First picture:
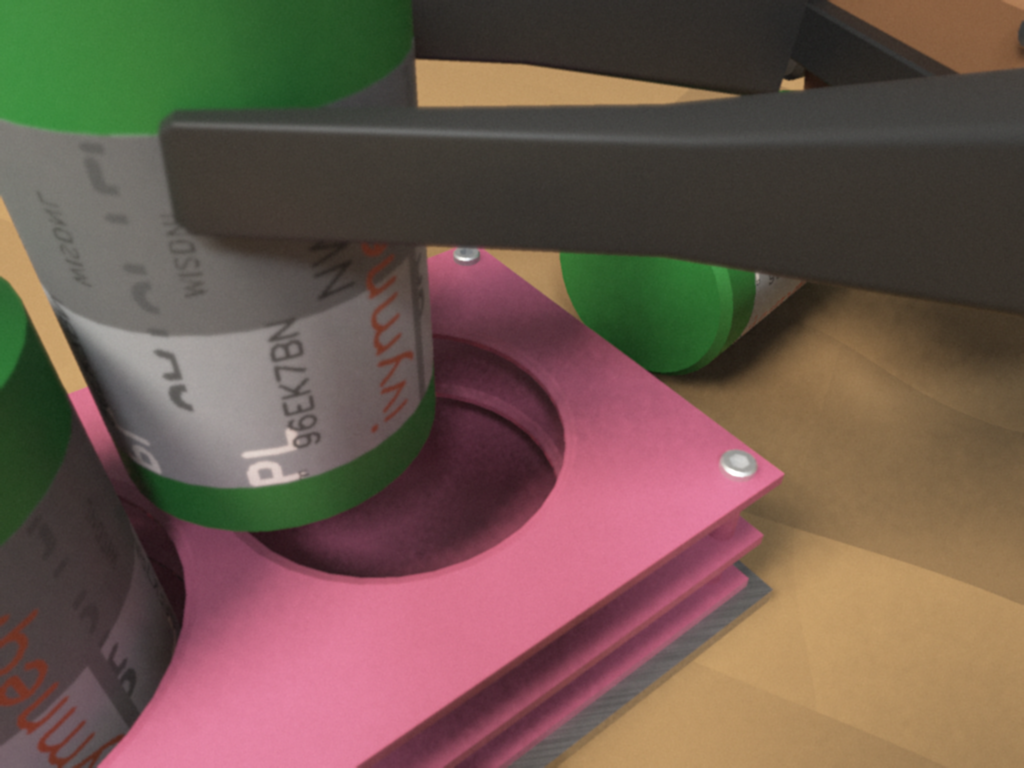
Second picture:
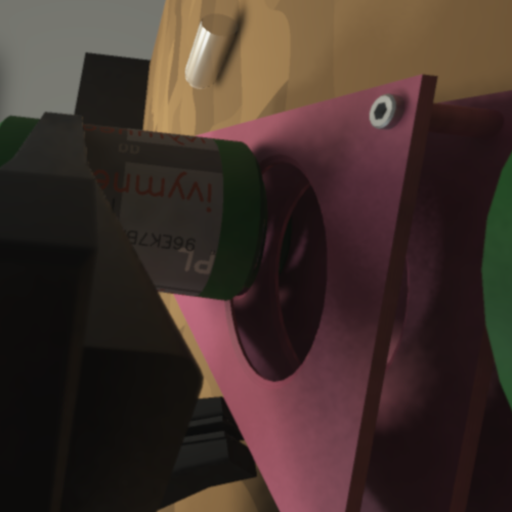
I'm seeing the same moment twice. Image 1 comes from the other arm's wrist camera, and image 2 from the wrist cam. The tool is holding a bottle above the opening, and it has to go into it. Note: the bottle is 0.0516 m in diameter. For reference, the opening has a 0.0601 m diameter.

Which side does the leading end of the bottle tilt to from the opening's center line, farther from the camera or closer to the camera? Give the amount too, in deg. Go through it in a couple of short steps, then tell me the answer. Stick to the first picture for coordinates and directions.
Leading end at [285, 417]
50 mm back along its center line: [219, 142]
If it were straight, that would be at [215, 139]
The difference has a component of 2.6 px closer to the camera
At about 3.2 px/mm, that's 2.6 / 3.2 = 0.8 mm
Its rear end leans asin(0.8 / 50) = 1° that way, so its leading end points farther from the camera
Answer: Farther, 1°

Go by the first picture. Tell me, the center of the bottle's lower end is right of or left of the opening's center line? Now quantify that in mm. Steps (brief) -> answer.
Leading end at [285, 417], opening at [395, 430]
Gap along the axis ≈ 4.4 mm
Pushed straight in, it lands at [290, 435]
Its miss has a component of 104.9 px left
Scale that way ≈ 5.82 px/mm
Offset = 104.9 / 5.82 = 18.0 mm
Answer: Left, 18.0 mm

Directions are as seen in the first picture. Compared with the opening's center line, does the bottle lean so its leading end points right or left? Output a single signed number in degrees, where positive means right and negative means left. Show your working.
Leading end at [285, 417]
50 mm back along its center line: [219, 142]
If it were straight, that would be at [215, 139]
The difference has a component of 3.8 px right
At about 8.05 px/mm, that's 3.8 / 8.05 = 0.5 mm
Its rear end leans asin(0.5 / 50) = 1° that way, so its leading end points left
Answer: -1
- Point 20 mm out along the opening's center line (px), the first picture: [384, 341]
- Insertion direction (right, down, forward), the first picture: [0.00, 0.75, 0.66]
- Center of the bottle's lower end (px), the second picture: [233, 219]
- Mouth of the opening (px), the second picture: [261, 264]
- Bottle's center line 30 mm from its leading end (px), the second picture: [142, 208]
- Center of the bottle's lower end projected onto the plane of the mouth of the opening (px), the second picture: [247, 221]
